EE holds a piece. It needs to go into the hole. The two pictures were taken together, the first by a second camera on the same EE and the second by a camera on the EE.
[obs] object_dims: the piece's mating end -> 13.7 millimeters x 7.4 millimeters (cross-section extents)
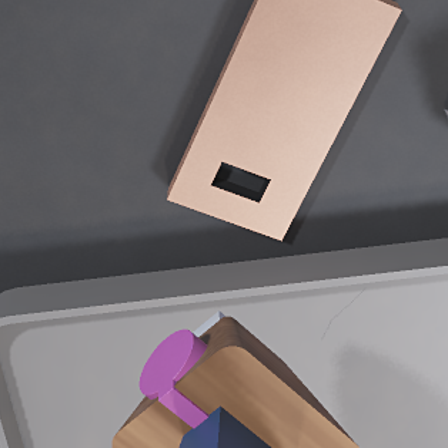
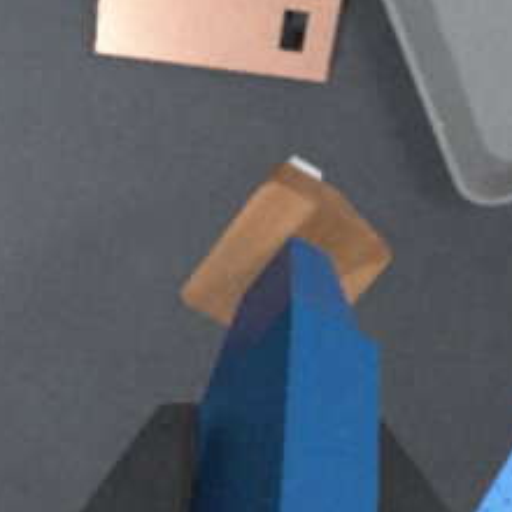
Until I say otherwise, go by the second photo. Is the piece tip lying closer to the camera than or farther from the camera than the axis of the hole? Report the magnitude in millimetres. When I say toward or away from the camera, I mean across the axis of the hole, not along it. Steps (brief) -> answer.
The second photo: tip at (290, 183), hole at (293, 31)
The first photo: tip at (229, 341), hole at (240, 182)
Let g be the gap along the axis, d the offset away from the second photo's camera, and s the offset to the right in the second photo
s ≈ -1.4 mm
In the second photo it looks 34.0 mm out along the axis: 0.45 g + 0.89 d + 0.01 s = 34.0
In the first photo it looks 30.3 mm out along the axis: 0.48 g - 0.25 d + 0.84 s = 30.3
Solving: g = 67.7 mm, d = 4.0 mm
Answer: Farther, 4.0 mm
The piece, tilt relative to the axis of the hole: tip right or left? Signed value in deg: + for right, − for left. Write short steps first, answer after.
Tip at (290, 183)
50 mm back along its center line: (278, 366)
If it were straight, that would be at (291, 375)
The difference has a component of 13.3 px left
At about 6.1 px/mm, that's 13.3 / 6.1 = 2.2 mm
Its tail end leans asin(2.2 / 50) = 3° that way, so its tip points right
Answer: +3
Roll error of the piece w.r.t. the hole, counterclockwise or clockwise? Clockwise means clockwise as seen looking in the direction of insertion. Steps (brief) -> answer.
Across its tip, its midline runs from (277, 176) to (303, 191)
Matched to the hole, that would run from (274, 181) to (305, 186)
So it's rolled about 24° clockwise
Answer: Clockwise
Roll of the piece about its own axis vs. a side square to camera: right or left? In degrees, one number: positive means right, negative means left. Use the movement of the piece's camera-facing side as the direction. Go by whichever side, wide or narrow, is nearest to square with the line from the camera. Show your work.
Across its tip, its midline runs from (277, 176) to (303, 191)
Square to the camera, that would run from (274, 182) to (305, 184)
So it's rolled about 29° right
Answer: +29
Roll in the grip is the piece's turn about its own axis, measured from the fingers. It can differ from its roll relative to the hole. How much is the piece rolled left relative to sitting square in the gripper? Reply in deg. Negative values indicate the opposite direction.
-32
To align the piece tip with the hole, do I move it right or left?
Right
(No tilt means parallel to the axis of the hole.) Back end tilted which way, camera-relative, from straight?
Toward the camera.
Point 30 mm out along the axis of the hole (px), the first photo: (243, 245)
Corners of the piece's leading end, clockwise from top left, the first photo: (192, 332), (219, 310), (265, 350), (238, 371)
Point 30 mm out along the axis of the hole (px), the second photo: (294, 82)
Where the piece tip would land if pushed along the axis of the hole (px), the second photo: (289, 43)
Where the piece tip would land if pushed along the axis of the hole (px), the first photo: (226, 174)
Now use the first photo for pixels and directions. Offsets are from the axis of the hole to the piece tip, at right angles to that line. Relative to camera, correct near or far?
Far
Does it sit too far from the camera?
No.
